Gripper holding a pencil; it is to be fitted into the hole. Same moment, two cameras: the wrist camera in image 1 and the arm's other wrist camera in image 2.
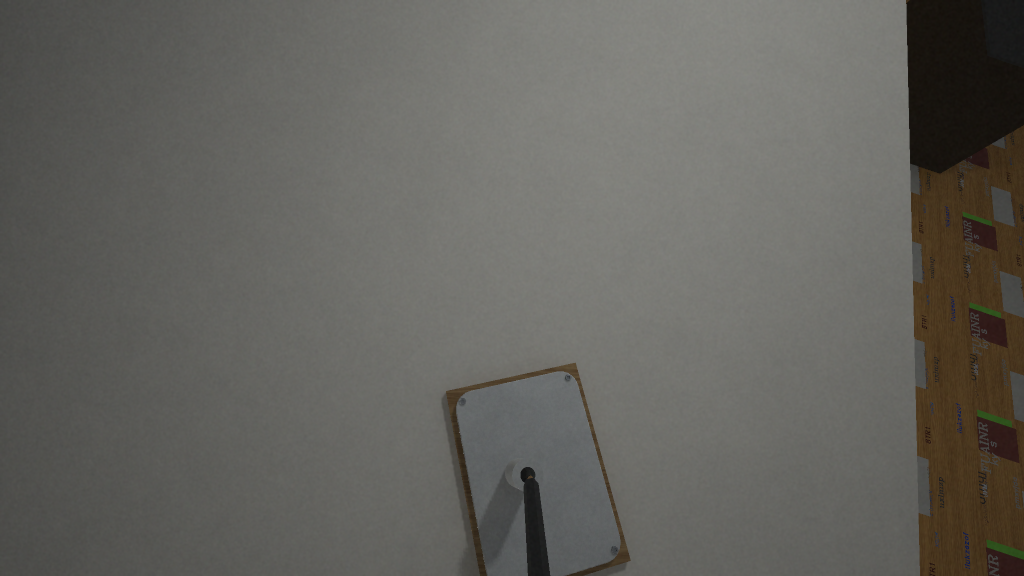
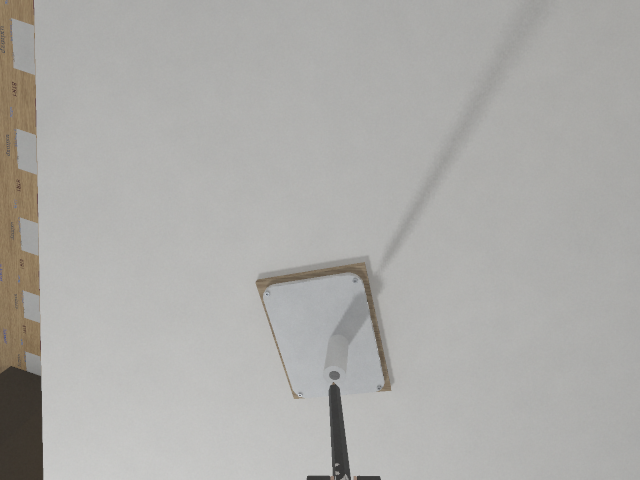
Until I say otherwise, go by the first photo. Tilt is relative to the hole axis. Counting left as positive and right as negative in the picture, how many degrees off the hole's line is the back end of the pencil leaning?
7°
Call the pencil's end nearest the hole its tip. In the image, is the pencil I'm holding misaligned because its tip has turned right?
Yes
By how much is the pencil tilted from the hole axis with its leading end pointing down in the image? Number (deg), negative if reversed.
-21
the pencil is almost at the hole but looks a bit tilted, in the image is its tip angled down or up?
its tip is angled up.
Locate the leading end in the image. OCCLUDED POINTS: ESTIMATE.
(530, 475)
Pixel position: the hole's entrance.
(527, 475)
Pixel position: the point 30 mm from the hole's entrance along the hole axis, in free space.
(537, 477)
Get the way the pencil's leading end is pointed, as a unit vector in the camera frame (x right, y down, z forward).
[0.00, -0.01, 1.00]
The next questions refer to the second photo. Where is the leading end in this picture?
(333, 382)
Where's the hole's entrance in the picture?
(334, 375)
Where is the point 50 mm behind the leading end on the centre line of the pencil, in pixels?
(336, 420)
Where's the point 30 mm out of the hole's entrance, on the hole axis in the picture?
(330, 409)
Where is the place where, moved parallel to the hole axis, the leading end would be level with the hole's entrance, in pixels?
(334, 375)
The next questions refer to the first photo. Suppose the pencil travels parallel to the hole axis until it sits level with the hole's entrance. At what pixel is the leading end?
(528, 475)
